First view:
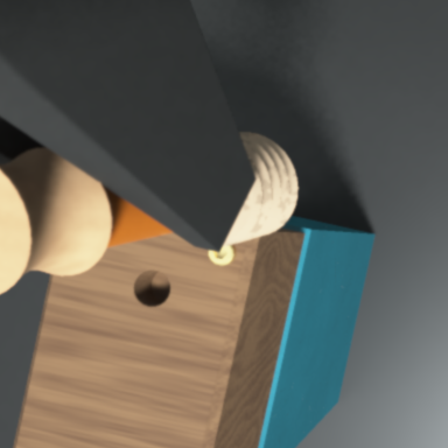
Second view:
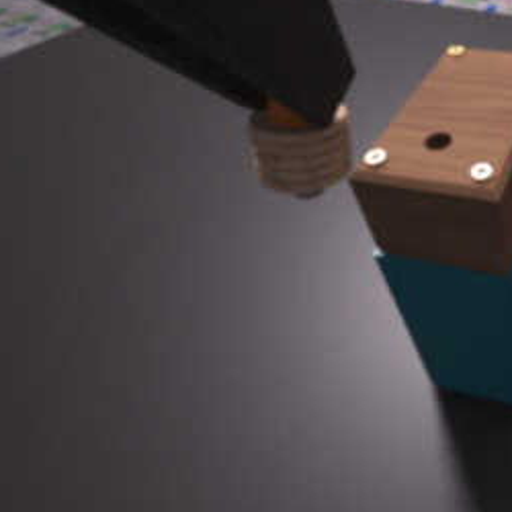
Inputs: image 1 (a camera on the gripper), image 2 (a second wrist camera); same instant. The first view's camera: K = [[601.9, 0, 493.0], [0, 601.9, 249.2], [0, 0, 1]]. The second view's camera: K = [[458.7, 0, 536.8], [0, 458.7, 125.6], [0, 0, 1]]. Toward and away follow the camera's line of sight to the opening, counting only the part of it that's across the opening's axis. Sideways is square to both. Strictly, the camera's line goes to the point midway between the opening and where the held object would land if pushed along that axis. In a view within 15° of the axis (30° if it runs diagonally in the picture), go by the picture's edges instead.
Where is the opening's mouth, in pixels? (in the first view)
[151, 288]
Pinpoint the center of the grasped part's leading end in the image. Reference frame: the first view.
[268, 182]
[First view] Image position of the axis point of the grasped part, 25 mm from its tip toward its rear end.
[177, 195]
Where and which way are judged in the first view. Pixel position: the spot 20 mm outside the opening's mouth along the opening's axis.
[82, 297]
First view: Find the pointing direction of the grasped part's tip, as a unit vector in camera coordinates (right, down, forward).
[0.17, -0.18, 0.97]
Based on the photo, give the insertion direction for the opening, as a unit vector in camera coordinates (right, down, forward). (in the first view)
[-0.01, -0.01, 1.00]
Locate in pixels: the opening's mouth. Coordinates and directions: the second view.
[438, 141]
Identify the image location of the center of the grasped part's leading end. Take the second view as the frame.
[309, 190]
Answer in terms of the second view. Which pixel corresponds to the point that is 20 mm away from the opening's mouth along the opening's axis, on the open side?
[421, 74]
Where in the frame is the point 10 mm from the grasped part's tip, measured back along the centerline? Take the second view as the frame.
[304, 151]
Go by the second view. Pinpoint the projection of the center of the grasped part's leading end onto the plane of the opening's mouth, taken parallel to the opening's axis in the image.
[315, 202]
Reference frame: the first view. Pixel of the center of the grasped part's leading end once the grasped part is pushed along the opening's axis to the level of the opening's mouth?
[275, 184]
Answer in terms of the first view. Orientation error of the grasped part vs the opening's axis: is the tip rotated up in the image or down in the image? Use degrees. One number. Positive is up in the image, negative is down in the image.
10.2
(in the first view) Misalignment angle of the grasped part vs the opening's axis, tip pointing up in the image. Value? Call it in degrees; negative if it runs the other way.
10.2
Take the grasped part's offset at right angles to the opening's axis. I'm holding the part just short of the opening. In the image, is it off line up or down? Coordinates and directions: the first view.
up
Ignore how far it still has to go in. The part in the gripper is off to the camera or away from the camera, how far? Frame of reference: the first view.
To the camera, 23 mm.
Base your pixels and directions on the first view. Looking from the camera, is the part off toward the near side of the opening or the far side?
Near side
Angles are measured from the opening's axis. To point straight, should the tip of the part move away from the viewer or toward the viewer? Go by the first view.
away
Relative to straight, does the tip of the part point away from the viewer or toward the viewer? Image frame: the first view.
toward
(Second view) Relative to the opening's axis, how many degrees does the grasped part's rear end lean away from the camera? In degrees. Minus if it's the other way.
3.9
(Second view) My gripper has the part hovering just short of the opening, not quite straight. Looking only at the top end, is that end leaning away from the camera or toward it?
Away from the camera.
